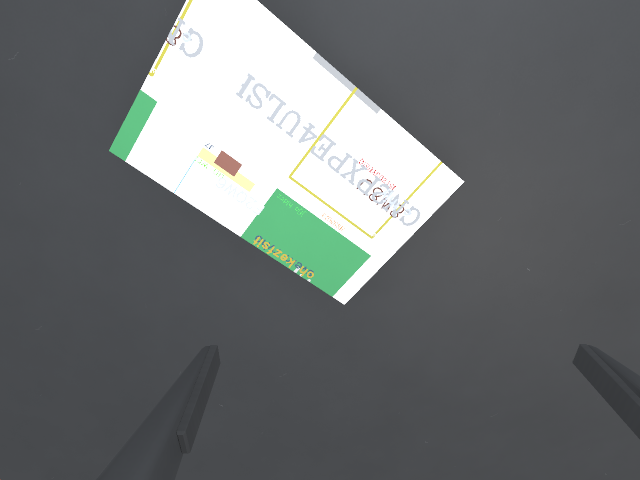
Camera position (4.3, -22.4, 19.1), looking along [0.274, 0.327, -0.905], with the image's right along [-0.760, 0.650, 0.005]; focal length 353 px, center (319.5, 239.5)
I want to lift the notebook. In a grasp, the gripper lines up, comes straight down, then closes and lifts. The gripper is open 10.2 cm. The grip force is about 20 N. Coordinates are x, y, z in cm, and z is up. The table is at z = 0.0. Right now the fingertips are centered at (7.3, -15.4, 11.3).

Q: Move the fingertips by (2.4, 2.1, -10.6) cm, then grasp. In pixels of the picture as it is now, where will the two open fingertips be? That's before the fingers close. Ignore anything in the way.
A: (264, 266) and (434, 266)

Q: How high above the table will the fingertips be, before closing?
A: 0.7 cm

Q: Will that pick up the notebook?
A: No.
